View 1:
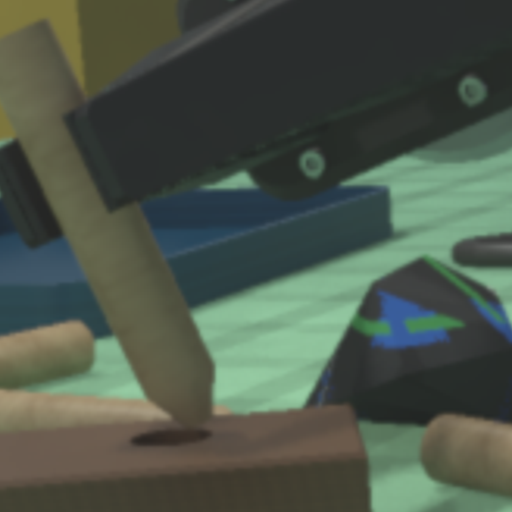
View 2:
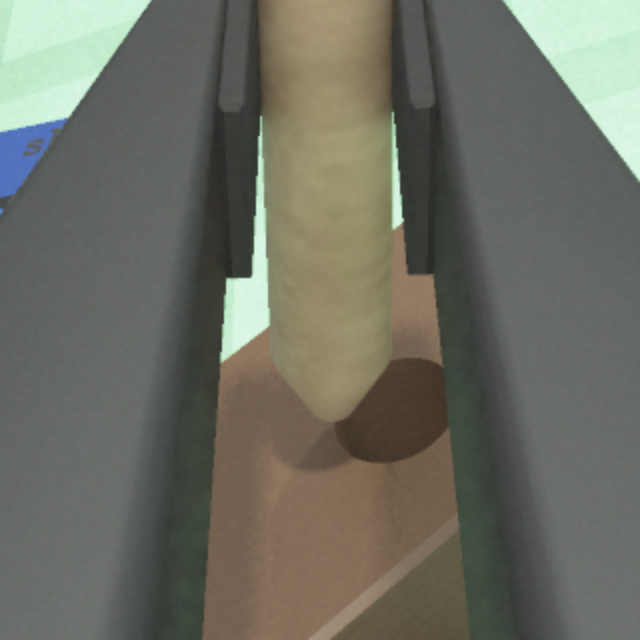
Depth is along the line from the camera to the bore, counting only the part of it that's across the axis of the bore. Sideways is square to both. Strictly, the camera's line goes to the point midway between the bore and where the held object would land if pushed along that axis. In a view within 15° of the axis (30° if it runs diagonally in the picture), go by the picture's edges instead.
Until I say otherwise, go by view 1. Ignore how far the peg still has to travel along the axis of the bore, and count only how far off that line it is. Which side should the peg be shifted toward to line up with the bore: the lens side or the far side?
the far side
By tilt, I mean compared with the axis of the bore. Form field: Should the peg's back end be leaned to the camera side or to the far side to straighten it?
The back end should be leaned 4° to the camera side.
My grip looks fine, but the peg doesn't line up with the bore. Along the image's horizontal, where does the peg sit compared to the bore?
To the right of it.
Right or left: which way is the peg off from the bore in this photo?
It's off to the right.
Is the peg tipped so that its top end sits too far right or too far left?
left
